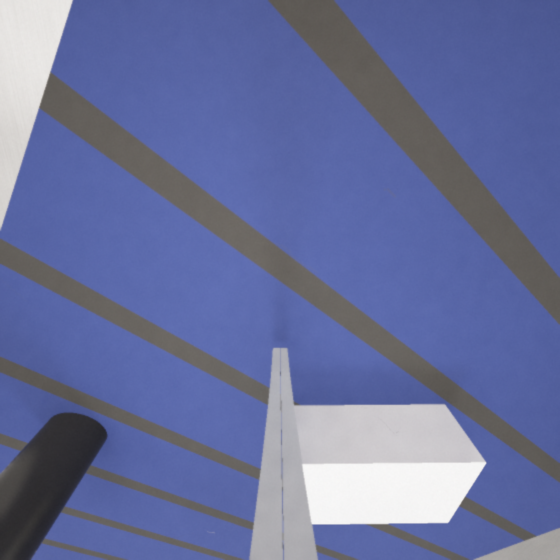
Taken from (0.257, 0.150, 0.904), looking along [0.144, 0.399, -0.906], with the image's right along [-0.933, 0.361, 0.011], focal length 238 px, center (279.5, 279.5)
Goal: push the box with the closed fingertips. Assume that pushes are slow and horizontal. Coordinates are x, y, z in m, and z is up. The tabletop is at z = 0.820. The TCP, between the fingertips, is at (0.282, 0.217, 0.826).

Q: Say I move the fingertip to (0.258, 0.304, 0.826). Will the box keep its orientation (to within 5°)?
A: Yes.

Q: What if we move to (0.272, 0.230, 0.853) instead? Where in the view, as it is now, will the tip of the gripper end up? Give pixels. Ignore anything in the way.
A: (321, 433)

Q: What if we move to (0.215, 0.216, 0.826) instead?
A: (443, 303)

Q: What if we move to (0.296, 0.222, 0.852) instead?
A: (247, 430)

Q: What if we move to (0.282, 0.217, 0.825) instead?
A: (280, 353)
